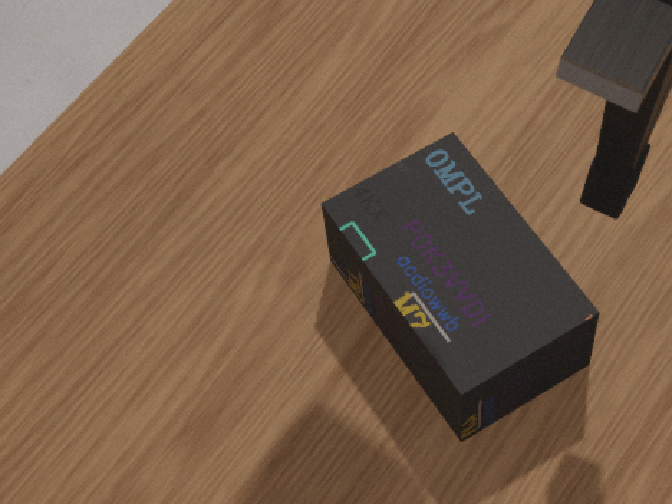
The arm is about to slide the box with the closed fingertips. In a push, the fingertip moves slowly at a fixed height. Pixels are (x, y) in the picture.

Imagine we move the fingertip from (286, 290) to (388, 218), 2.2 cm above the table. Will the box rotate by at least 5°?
Yes
